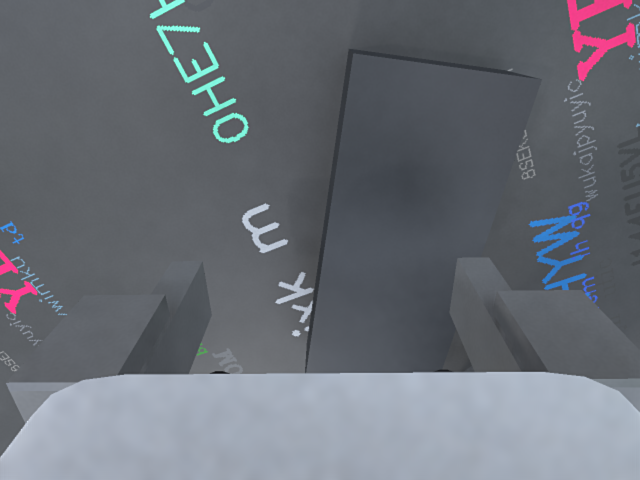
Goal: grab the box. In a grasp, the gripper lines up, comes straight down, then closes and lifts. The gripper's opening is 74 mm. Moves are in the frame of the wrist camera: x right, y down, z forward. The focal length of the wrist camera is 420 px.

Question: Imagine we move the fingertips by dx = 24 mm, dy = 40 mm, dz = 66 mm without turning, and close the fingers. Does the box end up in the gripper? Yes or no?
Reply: Yes
